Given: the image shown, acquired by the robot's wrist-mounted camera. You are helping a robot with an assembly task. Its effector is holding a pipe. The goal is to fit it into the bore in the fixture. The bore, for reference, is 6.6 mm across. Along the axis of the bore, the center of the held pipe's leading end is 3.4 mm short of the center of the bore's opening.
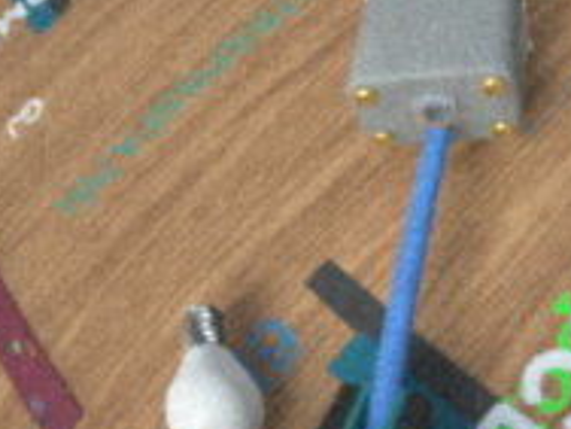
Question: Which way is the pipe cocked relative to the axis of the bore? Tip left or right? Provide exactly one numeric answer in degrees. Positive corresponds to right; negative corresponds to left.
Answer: 6
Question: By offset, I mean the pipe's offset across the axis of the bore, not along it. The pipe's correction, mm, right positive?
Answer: -1.5 mm
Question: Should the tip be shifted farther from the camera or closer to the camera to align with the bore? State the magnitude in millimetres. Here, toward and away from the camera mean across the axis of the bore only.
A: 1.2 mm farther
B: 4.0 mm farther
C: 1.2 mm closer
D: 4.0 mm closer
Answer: D
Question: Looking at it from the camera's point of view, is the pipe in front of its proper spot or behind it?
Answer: behind
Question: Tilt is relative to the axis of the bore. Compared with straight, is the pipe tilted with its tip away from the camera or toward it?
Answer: It's tilted with its tip toward the camera.
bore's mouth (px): [435, 114]
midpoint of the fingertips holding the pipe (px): [388, 397]
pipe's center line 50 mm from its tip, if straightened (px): [424, 315]
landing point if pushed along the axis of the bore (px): [439, 124]
